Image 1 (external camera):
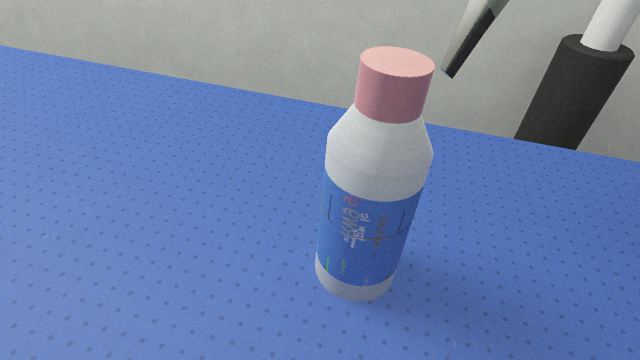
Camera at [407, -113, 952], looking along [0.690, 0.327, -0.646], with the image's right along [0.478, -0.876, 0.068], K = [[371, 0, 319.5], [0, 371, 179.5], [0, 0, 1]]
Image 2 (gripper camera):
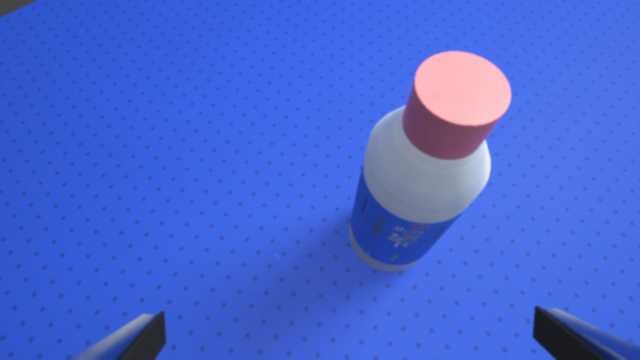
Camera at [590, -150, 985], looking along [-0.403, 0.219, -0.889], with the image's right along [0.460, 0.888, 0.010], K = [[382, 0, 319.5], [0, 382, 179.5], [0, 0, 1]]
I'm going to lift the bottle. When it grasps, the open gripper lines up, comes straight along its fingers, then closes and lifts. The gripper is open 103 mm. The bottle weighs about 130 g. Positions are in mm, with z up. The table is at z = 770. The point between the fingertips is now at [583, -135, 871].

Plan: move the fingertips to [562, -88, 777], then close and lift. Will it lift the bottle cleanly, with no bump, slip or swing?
No.

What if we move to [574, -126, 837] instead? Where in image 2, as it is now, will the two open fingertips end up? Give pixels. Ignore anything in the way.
[215, 303] and [490, 299]
